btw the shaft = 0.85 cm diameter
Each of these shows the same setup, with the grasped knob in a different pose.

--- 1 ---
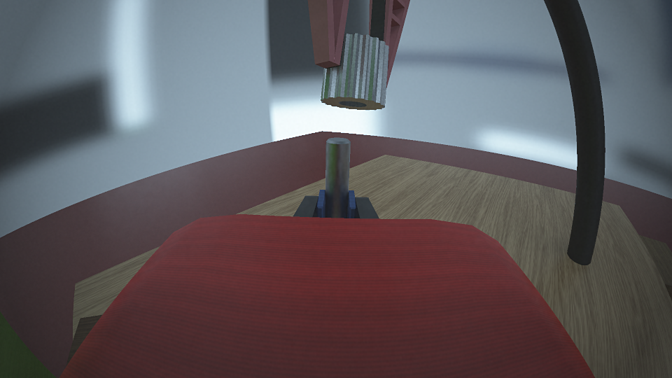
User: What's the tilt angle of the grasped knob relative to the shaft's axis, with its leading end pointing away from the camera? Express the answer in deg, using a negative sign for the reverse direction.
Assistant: -13

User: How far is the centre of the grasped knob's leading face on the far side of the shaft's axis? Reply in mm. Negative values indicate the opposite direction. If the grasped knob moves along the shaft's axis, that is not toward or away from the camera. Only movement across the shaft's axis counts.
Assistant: -6.4
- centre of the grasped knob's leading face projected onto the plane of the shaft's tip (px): (351, 143)

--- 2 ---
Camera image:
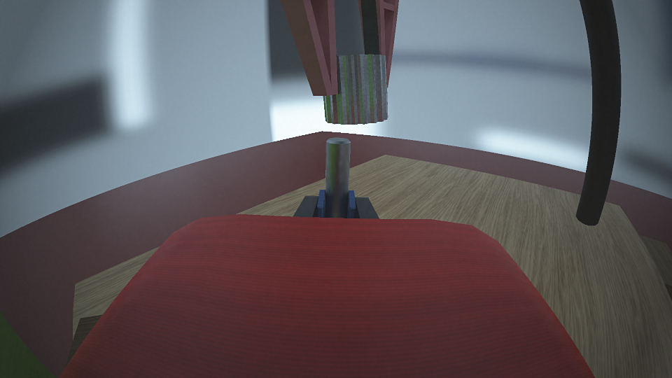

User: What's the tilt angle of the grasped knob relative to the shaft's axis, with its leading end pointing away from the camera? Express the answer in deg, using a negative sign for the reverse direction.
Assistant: +4

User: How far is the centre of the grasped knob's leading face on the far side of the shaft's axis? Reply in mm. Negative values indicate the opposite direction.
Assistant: -5.0
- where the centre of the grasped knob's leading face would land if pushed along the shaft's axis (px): (355, 142)

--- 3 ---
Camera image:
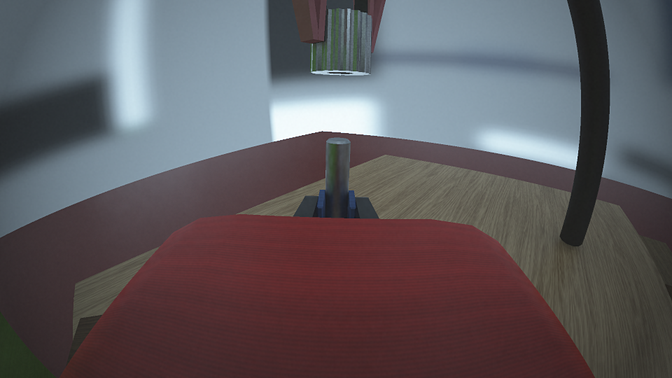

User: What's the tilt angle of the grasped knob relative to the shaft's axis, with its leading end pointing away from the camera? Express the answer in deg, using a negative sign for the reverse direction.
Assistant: 0

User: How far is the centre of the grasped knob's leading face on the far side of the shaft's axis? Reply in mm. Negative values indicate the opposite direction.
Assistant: 0.0
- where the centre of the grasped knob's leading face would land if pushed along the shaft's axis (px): (338, 139)

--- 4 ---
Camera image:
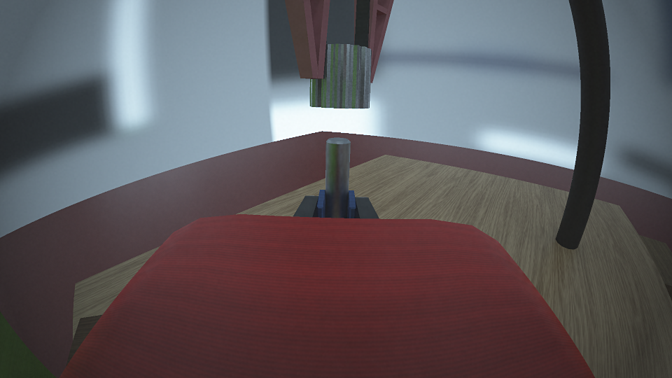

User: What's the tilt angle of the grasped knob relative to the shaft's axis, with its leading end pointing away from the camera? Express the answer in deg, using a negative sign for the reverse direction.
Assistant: 0

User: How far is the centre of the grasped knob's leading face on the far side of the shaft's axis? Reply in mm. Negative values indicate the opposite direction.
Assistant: -0.1
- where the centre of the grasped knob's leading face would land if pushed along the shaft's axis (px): (338, 139)

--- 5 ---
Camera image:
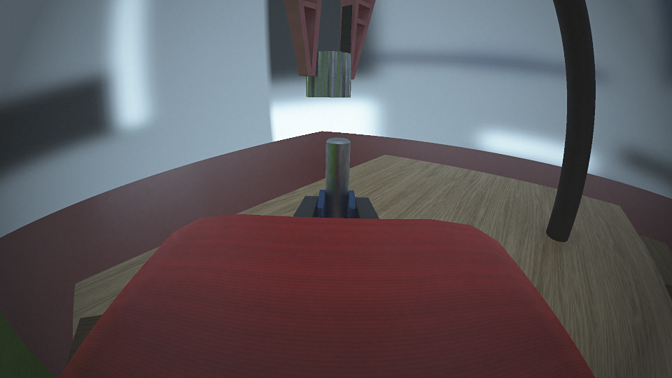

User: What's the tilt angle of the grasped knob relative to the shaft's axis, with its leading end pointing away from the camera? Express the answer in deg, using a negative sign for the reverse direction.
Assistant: 0

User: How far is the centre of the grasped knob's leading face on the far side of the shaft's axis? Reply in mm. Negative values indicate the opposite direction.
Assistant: +29.9
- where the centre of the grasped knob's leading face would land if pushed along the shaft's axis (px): (327, 127)
